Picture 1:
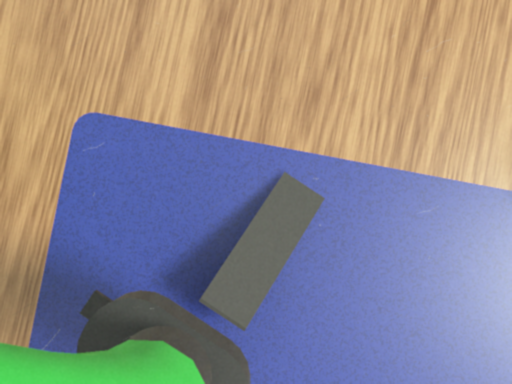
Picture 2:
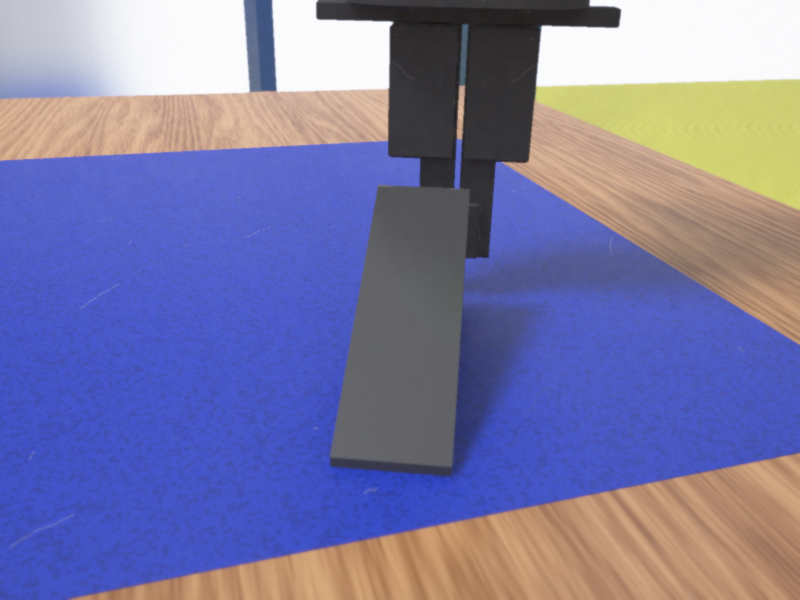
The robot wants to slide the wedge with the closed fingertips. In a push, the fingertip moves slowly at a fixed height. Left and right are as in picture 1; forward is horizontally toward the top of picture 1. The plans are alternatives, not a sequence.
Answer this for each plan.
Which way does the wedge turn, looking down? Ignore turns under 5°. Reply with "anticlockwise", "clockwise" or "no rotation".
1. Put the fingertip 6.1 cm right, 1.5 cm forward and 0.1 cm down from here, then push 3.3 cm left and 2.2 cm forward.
clockwise
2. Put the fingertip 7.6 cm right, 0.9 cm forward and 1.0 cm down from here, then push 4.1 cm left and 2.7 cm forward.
clockwise
